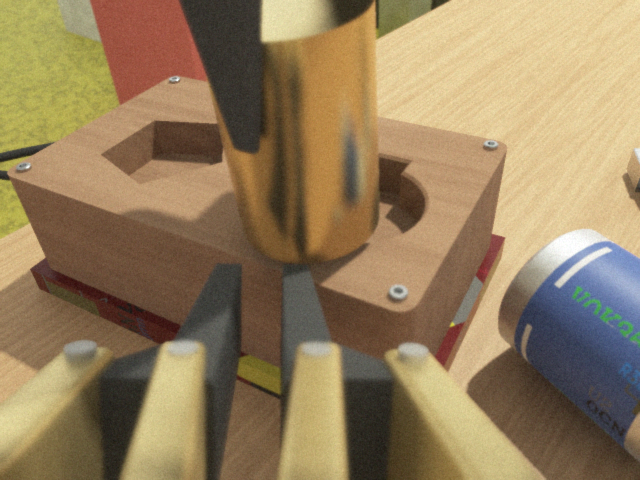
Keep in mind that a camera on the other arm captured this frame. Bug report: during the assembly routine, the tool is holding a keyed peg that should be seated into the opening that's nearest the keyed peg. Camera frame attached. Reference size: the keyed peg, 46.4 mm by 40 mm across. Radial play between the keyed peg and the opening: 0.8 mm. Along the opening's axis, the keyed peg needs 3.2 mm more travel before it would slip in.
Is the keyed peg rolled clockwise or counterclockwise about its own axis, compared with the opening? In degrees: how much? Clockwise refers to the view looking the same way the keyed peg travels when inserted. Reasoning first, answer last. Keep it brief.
Across its lower end, its midline runs from [248, 205] to [376, 225]
Matched to the opening, that would run from [254, 198] to [372, 232]
So it's rolled about 10° counterclockwise
=> counterclockwise, 10°

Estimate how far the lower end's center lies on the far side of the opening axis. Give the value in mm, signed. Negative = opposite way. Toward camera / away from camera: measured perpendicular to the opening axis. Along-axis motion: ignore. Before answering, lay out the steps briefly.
Lower end at [310, 214], opening at [357, 198]
Gap along the axis ≈ 3.2 mm
Pushed straight in, it lands at [311, 223]
Its miss has a component of 23.0 px to the near side
Scale that way ≈ 1.96 px/mm
Offset = 23.0 / 1.96 = 11.7 mm
=> -11.7
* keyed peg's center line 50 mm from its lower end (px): [289, 49]
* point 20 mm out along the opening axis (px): [357, 141]
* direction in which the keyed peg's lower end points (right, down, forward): [0.09, 0.74, 0.67]
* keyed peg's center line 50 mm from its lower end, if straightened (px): [298, 43]
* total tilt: 4°
